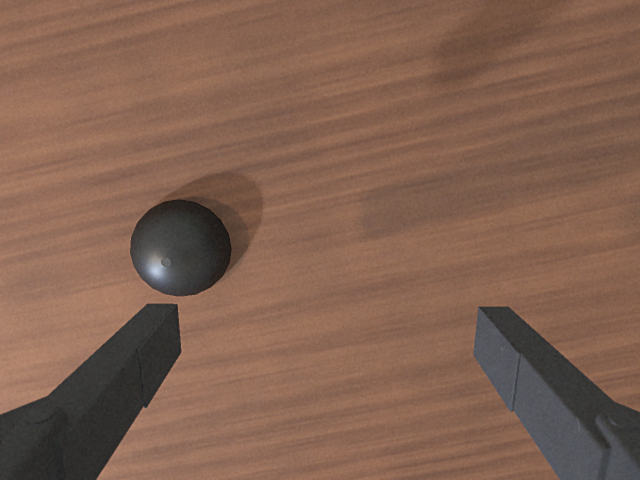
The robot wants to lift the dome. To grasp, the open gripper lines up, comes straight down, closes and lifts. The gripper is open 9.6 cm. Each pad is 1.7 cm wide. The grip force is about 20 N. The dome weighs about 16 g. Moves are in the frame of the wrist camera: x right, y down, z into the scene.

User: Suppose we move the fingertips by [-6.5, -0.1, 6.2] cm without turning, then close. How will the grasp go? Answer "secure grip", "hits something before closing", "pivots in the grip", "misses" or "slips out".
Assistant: slips out
